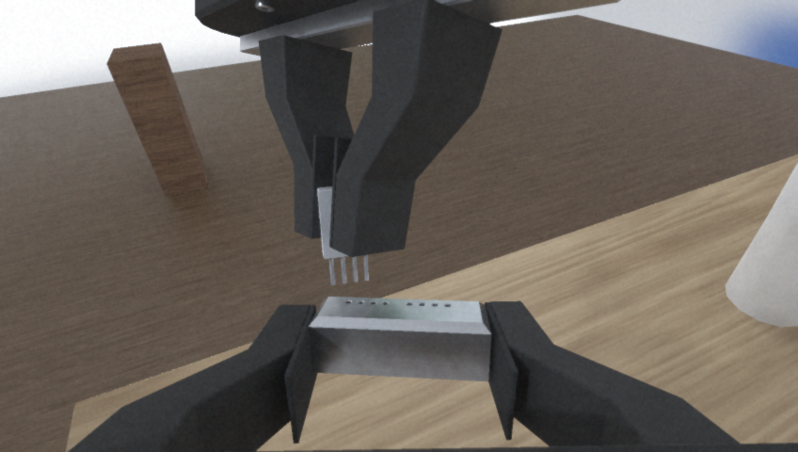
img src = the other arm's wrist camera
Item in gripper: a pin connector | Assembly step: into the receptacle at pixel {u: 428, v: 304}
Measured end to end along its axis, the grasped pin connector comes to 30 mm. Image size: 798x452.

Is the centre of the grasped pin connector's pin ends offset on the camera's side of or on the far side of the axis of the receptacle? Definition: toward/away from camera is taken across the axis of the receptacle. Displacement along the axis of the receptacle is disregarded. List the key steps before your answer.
Tip at (350, 282), receptacle at (428, 304)
Gap along the axis ≈ 0.2 mm
Pushed straight in, it lands at (350, 282)
Its miss has a component of 23.8 px away from the camera
Scale that way ≈ 1.52 px/mm
Offset = 23.8 / 1.52 = 15.7 mm
Final answer: far side

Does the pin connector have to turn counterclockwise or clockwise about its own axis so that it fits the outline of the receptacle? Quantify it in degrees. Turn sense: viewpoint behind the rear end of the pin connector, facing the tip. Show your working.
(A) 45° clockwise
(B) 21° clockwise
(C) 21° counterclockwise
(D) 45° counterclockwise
Across its tip, its midline runs from (331, 284) to (368, 279)
Matched to the receptacle, that would run from (331, 281) to (368, 282)
So it's rolled about 21° counterclockwise
Final answer: B

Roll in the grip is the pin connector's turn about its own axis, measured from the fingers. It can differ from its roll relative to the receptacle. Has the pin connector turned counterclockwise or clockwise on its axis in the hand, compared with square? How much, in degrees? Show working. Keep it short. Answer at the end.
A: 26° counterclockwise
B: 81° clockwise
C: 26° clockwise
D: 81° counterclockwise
Across its tip, its midline runs from (331, 284) to (368, 279)
Square in the fingers, that would run from (334, 287) to (365, 276)
So it's rolled about 26° clockwise
Final answer: C

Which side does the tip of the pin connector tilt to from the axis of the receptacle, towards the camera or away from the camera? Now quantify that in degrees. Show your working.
If it were straight, the pin connector would be seen about 66° from end-on
It's seen about 66° from end-on
Its rear end leans 66 - 66 = 0°
Final answer: 0°

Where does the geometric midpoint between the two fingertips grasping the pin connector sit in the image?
(347, 239)

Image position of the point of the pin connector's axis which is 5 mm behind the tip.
(349, 267)

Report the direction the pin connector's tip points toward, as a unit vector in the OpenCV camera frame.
[0.03, 0.96, 0.28]

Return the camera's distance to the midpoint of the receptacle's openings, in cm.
11.7 cm

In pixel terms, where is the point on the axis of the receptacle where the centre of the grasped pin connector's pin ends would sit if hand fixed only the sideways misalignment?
(428, 303)
